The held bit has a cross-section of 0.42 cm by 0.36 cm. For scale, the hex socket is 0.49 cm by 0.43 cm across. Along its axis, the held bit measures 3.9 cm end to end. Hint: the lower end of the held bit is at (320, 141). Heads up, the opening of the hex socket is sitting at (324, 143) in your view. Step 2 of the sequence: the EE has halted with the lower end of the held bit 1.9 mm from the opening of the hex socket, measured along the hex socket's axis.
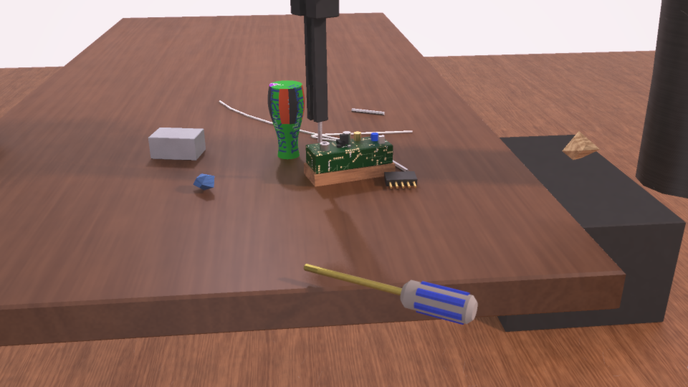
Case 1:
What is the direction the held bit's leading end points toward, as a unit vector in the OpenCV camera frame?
[-0.01, 0.90, 0.44]

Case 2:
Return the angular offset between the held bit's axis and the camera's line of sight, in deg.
68

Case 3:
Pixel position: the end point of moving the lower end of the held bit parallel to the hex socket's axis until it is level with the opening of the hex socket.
(320, 143)

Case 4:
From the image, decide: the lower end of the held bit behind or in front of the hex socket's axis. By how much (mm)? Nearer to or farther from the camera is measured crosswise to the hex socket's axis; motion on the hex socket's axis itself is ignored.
Hard to tell from this view: somewhere between 4.0 mm in front and 7.0 mm behind. A closer look or another angle would help.

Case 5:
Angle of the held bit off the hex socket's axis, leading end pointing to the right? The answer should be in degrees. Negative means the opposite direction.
-1

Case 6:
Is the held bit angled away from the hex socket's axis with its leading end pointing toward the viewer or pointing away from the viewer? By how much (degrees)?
Unclear from this view: probably between 27° toward and 9° away. I'd look again from closer, or from another side.
